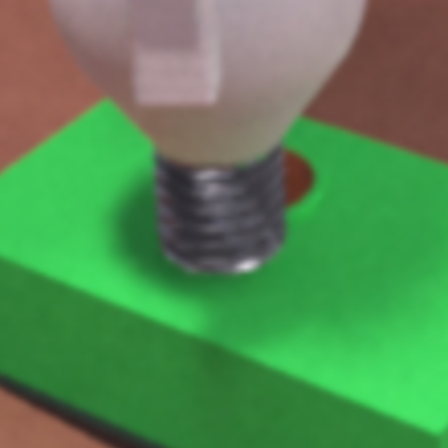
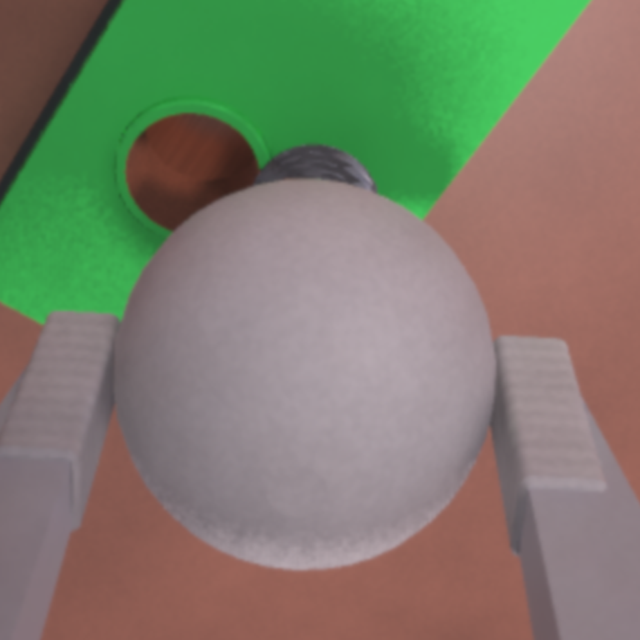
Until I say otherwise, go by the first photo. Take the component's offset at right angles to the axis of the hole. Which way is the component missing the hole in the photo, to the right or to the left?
It's missing it to the left.

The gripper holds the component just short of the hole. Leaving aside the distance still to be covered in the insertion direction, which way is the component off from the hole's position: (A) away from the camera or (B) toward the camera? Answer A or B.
B
